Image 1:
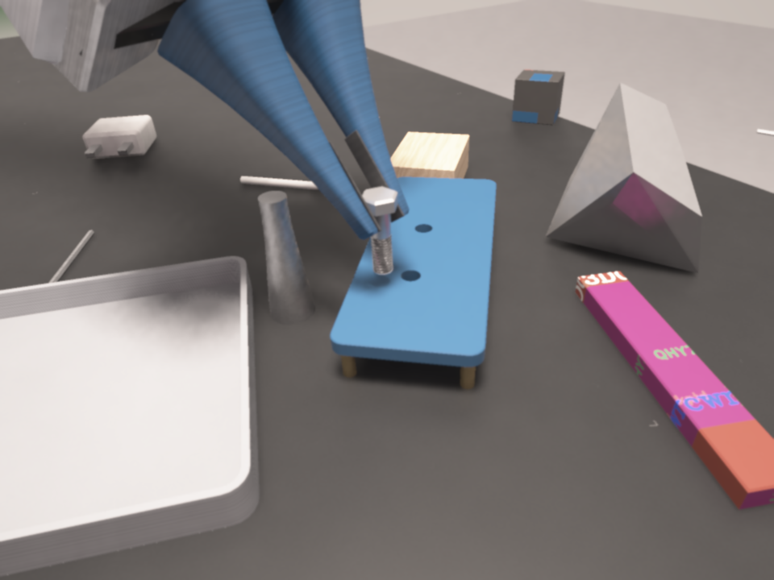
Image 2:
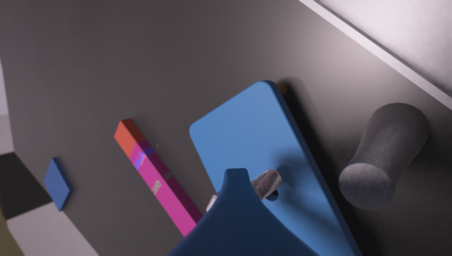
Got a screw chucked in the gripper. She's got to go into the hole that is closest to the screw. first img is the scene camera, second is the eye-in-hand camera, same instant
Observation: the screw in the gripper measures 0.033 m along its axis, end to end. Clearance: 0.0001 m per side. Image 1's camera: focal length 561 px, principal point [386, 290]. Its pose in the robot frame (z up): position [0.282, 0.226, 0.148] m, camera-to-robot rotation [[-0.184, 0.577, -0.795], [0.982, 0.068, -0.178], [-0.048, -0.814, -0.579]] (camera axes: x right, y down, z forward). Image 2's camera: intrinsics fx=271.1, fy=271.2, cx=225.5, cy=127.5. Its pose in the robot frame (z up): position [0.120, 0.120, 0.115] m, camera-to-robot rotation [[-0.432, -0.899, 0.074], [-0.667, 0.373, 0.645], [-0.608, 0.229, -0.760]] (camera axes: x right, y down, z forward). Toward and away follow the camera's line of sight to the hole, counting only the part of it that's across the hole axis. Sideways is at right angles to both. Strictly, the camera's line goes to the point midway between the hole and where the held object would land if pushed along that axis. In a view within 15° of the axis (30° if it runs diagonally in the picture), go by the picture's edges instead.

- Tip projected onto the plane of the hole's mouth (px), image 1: [383, 283]
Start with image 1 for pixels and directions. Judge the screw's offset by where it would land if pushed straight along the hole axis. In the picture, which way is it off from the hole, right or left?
left
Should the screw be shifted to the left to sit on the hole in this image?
No
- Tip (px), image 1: [383, 269]
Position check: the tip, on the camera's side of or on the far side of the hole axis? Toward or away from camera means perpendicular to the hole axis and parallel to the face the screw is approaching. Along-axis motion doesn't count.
Camera's side
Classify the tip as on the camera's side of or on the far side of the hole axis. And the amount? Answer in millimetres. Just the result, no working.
4.8 mm to the camera's side
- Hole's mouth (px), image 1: [410, 275]
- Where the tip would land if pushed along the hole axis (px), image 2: [280, 172]
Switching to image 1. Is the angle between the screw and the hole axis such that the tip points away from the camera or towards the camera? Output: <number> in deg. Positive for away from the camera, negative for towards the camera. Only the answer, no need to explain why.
0
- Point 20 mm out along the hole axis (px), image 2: [244, 213]
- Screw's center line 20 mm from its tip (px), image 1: [380, 225]
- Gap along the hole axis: 6.6 mm
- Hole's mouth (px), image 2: [269, 192]
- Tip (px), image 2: [273, 178]
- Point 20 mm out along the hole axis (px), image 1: [409, 232]
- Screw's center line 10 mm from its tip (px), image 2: [260, 188]
